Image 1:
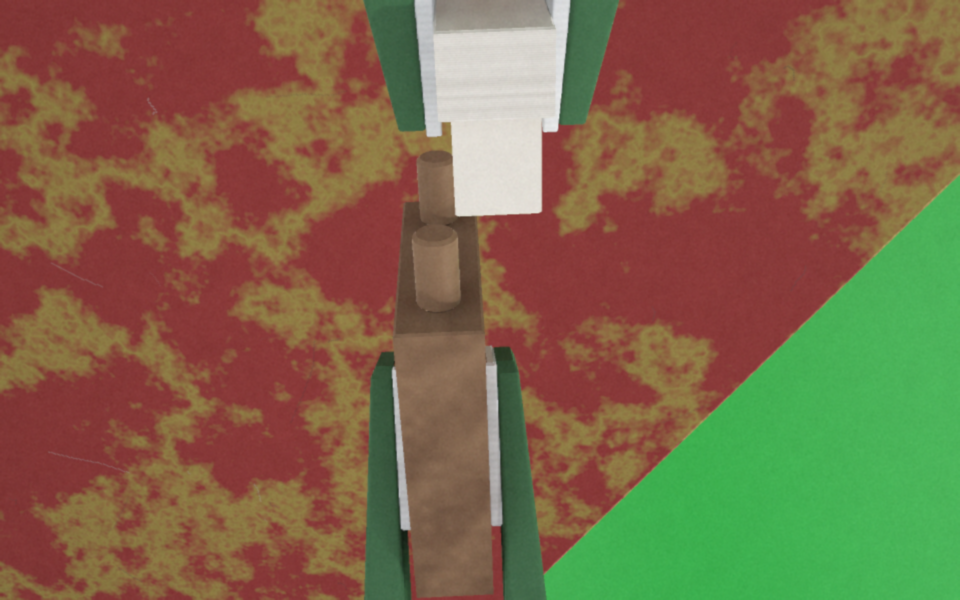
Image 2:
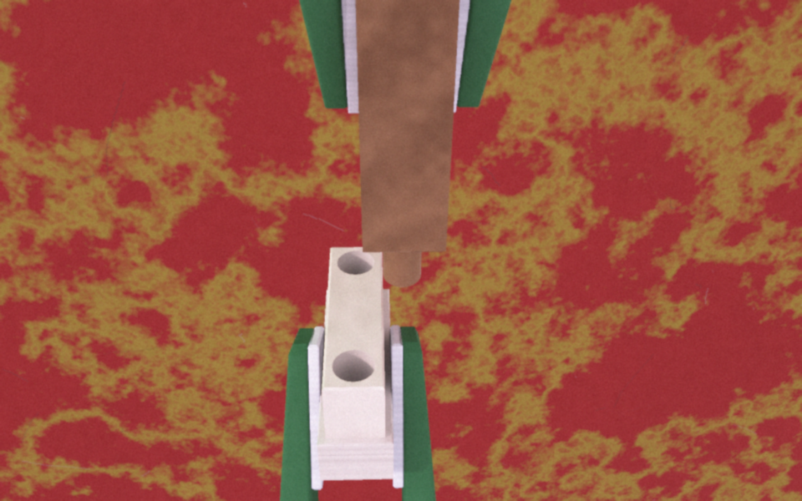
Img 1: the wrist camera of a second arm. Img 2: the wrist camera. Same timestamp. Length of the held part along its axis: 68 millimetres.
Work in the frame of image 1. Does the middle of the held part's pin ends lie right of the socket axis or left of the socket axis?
Left
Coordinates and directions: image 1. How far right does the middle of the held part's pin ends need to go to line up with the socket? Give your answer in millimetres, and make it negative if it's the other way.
8.8
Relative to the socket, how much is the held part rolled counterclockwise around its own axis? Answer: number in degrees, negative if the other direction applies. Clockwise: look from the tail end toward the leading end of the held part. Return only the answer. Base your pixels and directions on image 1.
0
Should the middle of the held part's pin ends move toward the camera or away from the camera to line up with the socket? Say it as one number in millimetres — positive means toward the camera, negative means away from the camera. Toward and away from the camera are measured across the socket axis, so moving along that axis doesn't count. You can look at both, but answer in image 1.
11.4
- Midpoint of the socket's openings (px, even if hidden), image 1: [491, 155]
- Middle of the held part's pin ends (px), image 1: [435, 191]
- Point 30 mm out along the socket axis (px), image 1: [496, 329]
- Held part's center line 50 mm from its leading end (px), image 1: [449, 435]
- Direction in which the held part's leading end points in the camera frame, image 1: [-0.03, -0.85, -0.52]
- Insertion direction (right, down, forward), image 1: [-0.03, -0.85, -0.52]
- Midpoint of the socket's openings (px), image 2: [354, 310]
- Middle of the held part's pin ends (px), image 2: [399, 229]
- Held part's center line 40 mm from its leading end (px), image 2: [401, 33]
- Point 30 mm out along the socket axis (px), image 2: [349, 178]
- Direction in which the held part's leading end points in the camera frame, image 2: [-0.01, 0.78, 0.62]
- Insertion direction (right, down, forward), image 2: [-0.01, 0.78, 0.62]
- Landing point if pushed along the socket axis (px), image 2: [399, 271]
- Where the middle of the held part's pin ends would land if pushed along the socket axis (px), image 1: [431, 128]
